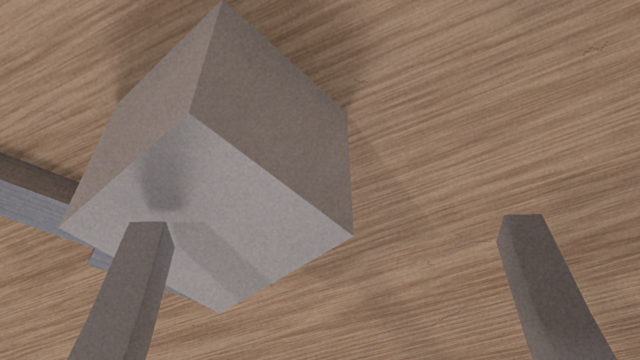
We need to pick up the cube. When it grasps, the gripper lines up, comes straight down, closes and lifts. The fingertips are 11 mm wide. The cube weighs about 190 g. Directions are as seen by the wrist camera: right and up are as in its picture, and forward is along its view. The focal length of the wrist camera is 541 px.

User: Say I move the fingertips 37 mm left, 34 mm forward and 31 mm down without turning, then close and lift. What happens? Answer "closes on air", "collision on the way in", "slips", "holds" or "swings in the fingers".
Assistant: closes on air

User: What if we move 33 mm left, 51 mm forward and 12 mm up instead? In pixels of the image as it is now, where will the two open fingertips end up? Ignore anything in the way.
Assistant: (115, 185) and (356, 180)

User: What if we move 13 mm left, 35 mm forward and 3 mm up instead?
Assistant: (160, 213) and (422, 208)

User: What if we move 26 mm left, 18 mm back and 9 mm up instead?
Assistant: (32, 203) and (408, 196)

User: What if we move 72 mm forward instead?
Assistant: (221, 216) and (438, 212)

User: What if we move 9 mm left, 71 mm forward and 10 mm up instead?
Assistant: (197, 191) and (414, 187)

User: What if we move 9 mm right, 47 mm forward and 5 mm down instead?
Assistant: (234, 234) and (481, 230)
